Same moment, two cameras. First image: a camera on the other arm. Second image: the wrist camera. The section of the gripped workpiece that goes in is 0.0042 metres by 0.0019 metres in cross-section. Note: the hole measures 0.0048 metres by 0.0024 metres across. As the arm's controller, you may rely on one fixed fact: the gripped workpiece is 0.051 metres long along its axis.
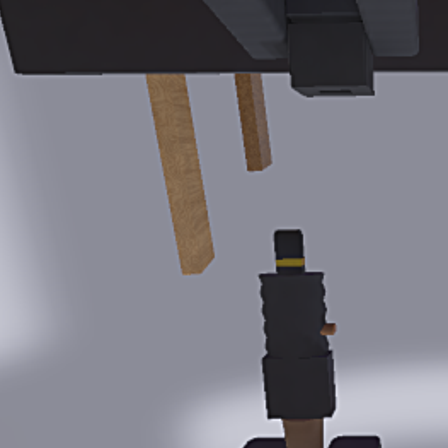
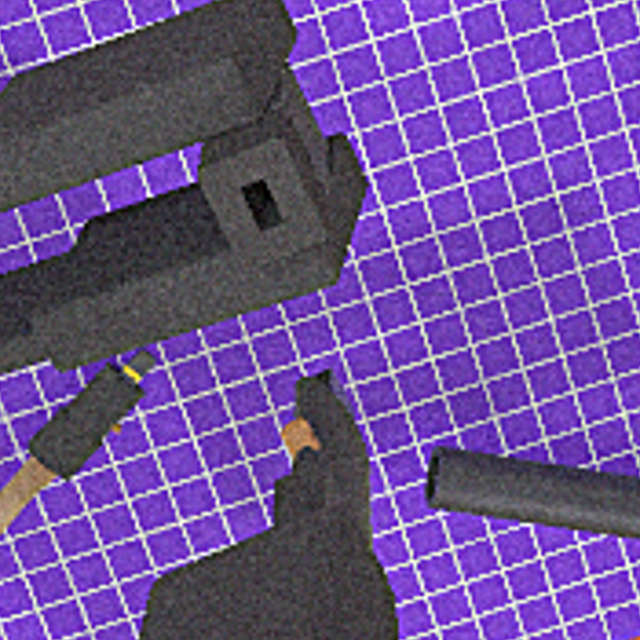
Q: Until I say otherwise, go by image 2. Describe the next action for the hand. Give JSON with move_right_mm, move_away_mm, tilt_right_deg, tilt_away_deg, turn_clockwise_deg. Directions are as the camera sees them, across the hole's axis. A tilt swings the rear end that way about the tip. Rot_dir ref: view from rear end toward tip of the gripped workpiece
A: {"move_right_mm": -6.7, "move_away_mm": -7.2, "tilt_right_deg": 0, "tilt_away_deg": 0, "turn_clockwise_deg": 2}
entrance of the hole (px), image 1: x=334, y=91
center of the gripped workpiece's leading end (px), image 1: x=287, y=229
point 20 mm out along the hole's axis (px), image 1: x=343, y=226
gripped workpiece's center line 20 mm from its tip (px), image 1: x=297, y=347
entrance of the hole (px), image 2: x=262, y=205
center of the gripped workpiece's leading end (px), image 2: x=332, y=388
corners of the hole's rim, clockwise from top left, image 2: x=239, y=188, x=263, y=178, x=285, y=222, x=260, y=232
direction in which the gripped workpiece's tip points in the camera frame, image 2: [0.00, -0.28, 0.96]
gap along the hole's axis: 20.5 mm
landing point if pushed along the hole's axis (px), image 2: x=332, y=280
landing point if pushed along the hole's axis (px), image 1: x=276, y=96
